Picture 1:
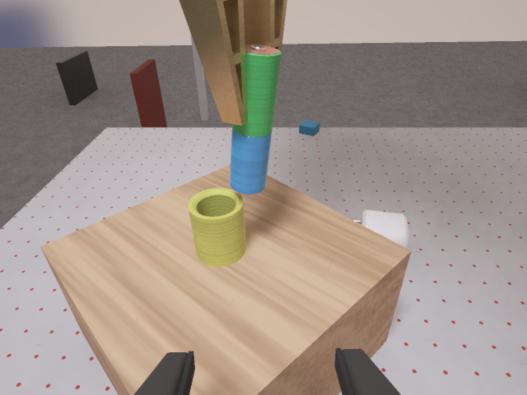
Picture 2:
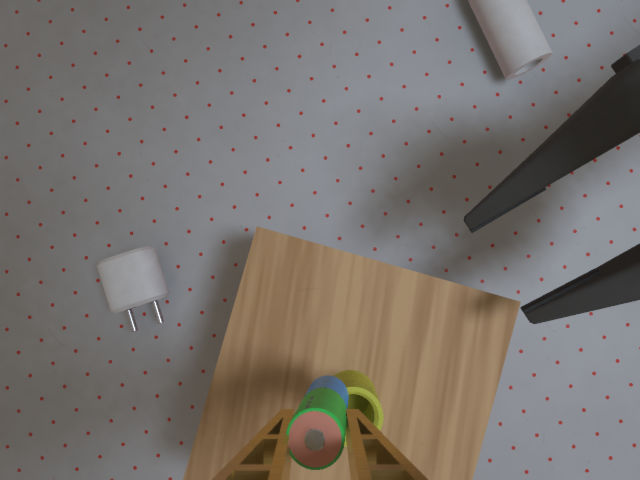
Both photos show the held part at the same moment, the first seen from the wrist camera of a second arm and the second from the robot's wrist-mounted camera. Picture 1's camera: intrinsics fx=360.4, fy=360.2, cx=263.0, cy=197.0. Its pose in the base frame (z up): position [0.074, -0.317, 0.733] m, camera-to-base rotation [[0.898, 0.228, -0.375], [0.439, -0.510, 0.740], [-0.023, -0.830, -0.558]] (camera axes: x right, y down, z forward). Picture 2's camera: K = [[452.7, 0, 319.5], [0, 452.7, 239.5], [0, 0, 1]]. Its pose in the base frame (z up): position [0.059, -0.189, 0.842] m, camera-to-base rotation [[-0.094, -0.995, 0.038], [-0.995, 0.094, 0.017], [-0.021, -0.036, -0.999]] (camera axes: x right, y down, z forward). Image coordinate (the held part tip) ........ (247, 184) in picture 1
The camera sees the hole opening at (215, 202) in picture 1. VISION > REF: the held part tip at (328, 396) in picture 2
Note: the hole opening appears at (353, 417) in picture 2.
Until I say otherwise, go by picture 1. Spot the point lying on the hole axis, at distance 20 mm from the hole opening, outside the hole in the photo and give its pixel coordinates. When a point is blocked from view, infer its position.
(211, 168)
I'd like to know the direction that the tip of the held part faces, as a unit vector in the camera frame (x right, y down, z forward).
[-0.09, 0.82, 0.56]
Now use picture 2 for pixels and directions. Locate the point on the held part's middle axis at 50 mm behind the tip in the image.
(318, 425)
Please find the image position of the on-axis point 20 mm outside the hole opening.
(355, 434)
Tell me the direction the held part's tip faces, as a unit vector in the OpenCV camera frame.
[0.08, 0.14, 0.99]
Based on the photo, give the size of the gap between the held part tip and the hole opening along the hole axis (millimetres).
8 mm
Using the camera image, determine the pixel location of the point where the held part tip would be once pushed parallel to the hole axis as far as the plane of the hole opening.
(328, 390)
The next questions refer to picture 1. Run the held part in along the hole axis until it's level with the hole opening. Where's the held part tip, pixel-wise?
(248, 197)
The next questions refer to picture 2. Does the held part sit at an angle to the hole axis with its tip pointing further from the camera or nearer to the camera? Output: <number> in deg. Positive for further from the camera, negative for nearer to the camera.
6
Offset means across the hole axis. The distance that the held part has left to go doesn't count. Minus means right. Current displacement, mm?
11 mm
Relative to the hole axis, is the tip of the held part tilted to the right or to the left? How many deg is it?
right, 3°
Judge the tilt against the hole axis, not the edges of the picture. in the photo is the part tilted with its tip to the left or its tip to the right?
right
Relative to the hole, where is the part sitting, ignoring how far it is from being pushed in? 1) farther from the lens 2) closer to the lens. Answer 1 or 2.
2
